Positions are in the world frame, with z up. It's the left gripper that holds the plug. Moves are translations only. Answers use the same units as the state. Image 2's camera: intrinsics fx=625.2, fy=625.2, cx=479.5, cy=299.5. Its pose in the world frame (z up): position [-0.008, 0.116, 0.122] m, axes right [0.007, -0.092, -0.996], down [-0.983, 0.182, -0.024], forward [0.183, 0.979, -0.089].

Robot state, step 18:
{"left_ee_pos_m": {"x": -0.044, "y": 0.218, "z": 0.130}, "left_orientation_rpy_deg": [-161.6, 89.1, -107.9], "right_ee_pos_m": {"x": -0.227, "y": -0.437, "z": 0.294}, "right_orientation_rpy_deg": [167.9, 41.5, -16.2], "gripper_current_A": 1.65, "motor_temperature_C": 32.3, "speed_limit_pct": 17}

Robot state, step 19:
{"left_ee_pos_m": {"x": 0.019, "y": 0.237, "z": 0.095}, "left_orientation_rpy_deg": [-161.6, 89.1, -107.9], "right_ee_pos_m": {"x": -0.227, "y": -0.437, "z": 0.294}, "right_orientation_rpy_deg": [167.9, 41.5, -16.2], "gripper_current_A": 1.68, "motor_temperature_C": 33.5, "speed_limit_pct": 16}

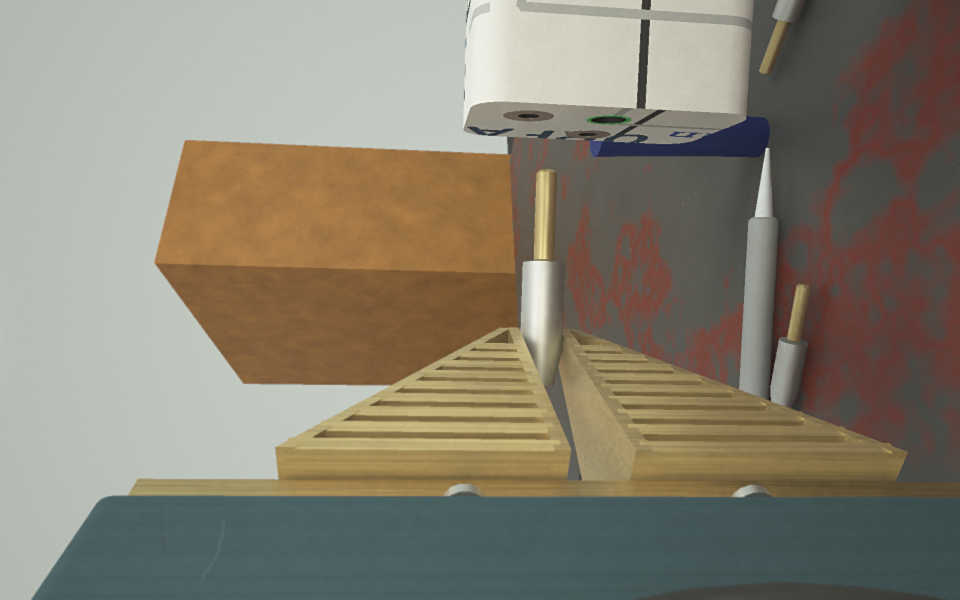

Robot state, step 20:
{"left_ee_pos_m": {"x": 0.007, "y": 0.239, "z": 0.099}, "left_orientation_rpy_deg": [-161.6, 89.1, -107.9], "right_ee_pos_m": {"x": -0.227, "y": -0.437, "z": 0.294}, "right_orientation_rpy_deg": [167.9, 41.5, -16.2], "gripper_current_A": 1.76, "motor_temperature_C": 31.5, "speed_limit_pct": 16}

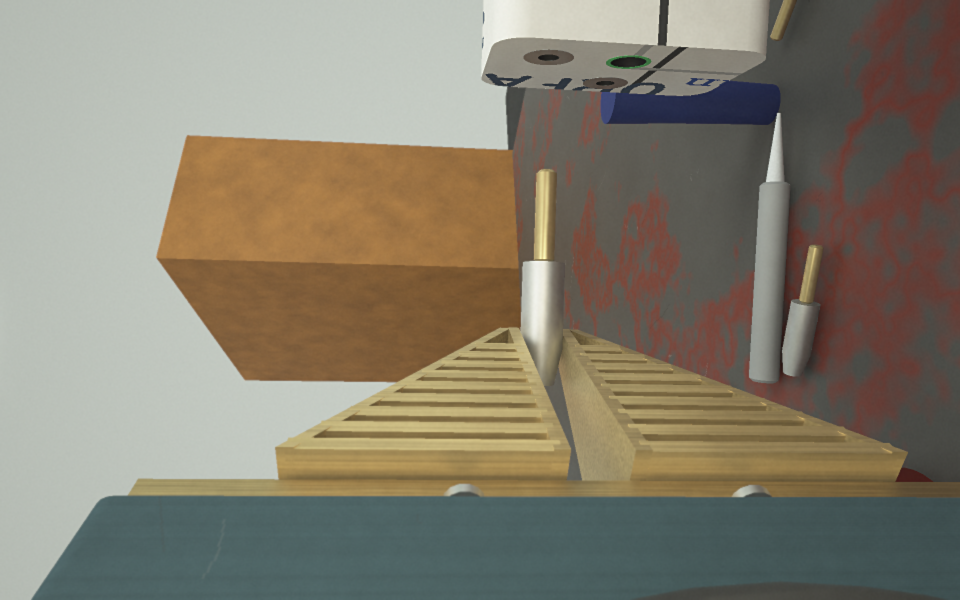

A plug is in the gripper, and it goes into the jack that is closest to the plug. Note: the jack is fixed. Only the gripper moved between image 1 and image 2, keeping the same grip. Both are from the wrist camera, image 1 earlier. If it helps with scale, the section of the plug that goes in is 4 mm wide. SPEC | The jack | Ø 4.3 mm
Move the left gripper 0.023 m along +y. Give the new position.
{"x": 0.007, "y": 0.262, "z": 0.099}
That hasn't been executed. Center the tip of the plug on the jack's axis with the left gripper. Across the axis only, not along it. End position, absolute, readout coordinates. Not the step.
{"x": 0.008, "y": 0.244, "z": 0.099}
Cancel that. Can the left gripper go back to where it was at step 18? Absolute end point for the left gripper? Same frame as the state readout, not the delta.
{"x": -0.044, "y": 0.218, "z": 0.130}
